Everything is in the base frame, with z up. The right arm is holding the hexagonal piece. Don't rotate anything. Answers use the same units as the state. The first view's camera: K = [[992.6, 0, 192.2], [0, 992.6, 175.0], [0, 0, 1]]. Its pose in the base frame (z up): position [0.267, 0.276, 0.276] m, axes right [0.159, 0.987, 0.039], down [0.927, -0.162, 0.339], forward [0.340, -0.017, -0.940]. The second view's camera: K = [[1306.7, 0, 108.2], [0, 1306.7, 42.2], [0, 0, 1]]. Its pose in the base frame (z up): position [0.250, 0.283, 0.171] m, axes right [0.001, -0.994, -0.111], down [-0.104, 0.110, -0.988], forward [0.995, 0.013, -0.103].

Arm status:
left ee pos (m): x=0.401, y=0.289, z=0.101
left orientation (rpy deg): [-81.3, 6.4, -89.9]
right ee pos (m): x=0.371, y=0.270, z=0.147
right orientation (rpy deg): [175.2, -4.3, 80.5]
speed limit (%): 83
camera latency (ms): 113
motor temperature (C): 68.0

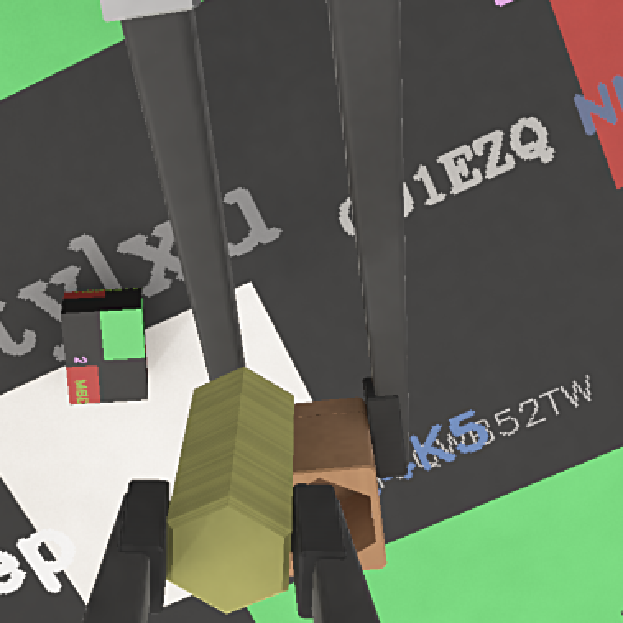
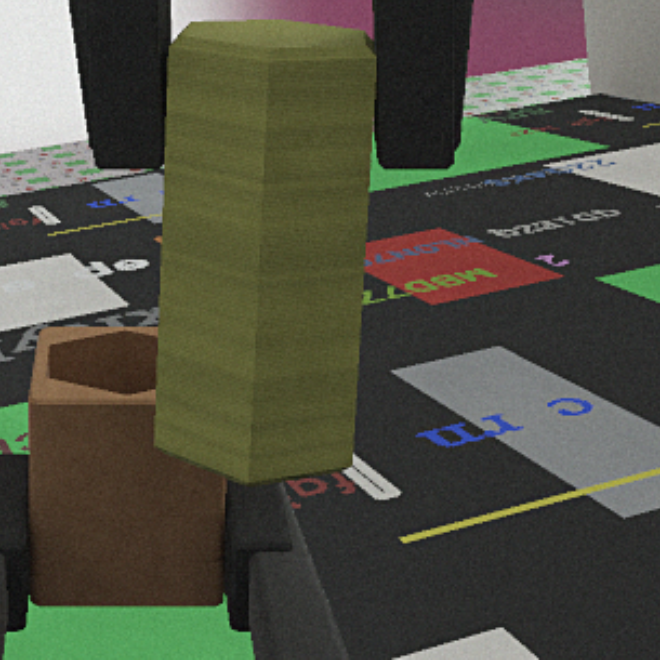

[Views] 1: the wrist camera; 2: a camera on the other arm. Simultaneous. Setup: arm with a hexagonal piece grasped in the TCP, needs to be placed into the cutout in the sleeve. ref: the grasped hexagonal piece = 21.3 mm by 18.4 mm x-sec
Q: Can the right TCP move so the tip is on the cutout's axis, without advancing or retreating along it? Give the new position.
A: x=0.399, y=0.282, z=0.149

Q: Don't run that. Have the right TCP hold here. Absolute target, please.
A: x=0.371, y=0.270, z=0.147
